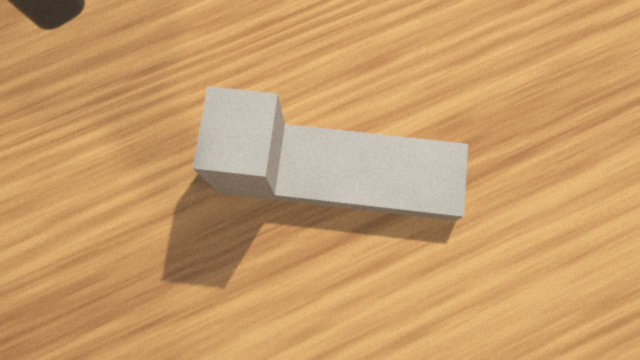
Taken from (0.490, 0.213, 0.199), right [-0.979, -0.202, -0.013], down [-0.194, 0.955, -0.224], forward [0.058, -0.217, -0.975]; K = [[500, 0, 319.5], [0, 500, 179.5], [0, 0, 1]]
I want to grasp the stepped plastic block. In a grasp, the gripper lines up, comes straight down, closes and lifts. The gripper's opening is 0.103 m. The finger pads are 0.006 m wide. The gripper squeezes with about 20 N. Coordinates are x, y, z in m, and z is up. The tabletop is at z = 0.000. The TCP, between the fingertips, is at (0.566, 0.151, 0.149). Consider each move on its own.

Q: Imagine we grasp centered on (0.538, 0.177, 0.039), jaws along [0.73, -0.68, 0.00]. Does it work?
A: No.

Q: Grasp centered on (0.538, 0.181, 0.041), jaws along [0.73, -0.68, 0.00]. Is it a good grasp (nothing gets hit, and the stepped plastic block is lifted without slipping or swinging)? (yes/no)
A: no

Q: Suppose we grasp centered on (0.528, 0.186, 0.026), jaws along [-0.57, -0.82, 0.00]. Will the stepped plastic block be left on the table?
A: Yes

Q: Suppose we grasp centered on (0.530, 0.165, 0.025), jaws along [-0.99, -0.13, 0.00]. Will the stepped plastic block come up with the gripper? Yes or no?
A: Yes

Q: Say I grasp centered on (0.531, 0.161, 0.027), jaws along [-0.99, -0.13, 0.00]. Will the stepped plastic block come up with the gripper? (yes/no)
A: yes

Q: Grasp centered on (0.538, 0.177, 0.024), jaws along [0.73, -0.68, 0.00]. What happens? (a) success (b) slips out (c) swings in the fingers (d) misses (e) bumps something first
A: b
